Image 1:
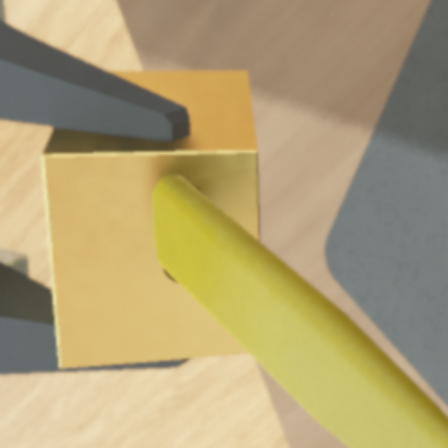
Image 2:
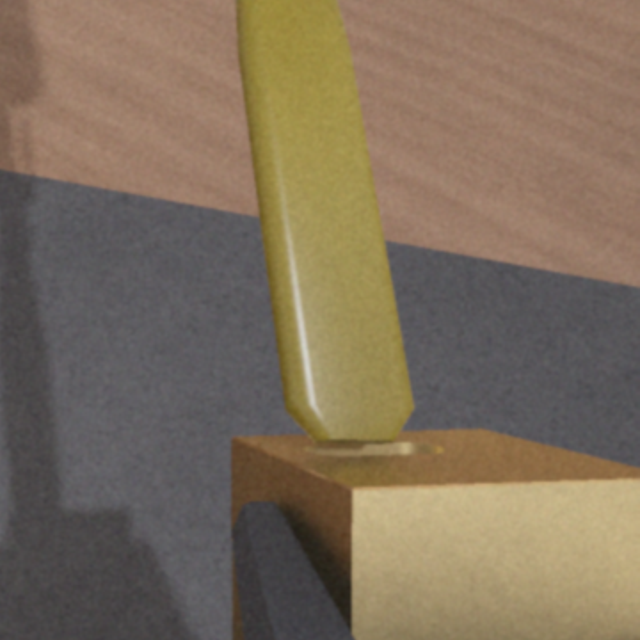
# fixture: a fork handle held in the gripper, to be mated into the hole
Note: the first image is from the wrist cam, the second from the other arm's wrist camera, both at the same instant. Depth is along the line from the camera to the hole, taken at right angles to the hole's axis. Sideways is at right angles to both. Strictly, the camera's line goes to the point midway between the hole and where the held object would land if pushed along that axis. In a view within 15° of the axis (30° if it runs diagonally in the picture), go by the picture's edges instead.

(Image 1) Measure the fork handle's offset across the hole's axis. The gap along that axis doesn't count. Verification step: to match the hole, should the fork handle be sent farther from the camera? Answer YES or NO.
YES
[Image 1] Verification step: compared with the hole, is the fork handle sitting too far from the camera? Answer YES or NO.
NO
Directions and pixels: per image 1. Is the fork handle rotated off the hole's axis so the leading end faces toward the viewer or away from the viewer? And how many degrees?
0.5° toward
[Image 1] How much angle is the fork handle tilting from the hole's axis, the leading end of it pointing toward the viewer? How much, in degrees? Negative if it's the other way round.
+0.5
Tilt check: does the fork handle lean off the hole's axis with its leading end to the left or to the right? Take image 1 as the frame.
Left
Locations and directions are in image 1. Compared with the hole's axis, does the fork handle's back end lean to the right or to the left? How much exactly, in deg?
21.5° right
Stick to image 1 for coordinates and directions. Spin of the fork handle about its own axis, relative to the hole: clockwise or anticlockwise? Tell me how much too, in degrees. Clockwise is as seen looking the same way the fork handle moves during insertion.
0.0°
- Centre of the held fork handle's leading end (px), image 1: [163, 213]
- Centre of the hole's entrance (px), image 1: [183, 233]
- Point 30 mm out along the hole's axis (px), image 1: [179, 311]
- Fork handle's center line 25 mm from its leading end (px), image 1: [230, 274]
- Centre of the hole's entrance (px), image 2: [373, 449]
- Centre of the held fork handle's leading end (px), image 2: [353, 441]
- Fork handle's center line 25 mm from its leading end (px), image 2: [324, 250]
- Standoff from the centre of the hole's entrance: 1.6 mm
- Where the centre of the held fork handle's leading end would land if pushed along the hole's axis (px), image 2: [353, 454]
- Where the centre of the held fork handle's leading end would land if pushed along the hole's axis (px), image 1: [163, 210]
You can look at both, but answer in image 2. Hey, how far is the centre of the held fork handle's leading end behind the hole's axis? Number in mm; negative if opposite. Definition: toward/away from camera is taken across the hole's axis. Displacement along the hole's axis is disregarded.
-4.3
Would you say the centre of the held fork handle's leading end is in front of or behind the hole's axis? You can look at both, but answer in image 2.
In front
